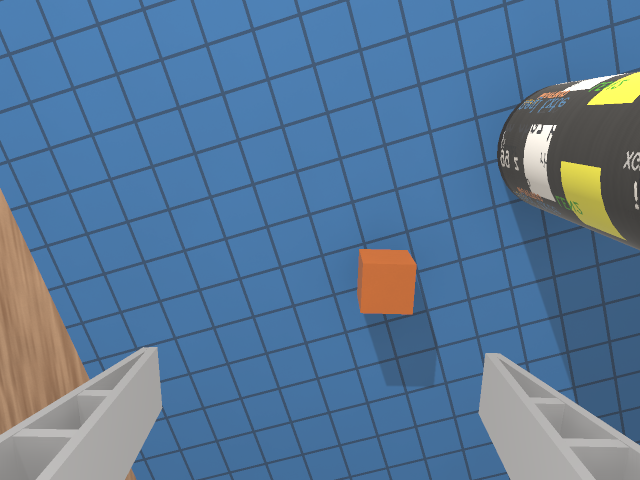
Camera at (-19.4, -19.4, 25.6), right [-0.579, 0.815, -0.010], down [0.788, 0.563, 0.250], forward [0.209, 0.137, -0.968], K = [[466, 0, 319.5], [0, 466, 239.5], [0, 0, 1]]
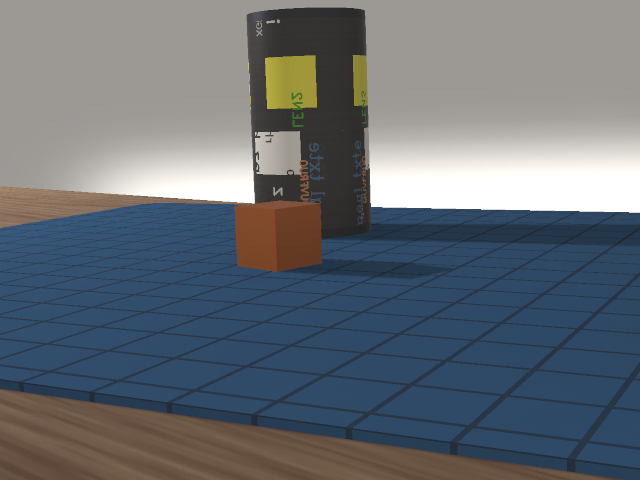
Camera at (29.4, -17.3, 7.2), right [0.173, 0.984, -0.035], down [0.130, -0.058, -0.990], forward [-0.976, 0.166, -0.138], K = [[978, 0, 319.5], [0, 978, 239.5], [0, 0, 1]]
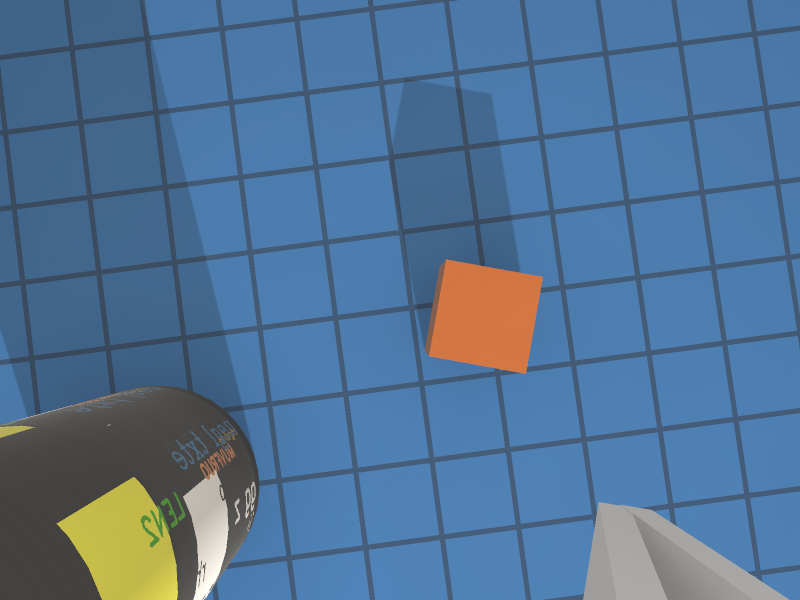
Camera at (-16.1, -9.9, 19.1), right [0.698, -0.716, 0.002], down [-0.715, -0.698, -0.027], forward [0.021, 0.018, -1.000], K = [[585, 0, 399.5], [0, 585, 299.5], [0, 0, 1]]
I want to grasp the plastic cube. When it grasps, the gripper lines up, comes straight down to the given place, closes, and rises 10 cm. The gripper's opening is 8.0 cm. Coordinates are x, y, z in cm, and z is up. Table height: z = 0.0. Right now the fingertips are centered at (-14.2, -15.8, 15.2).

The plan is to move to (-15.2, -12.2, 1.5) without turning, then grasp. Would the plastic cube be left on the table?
No.
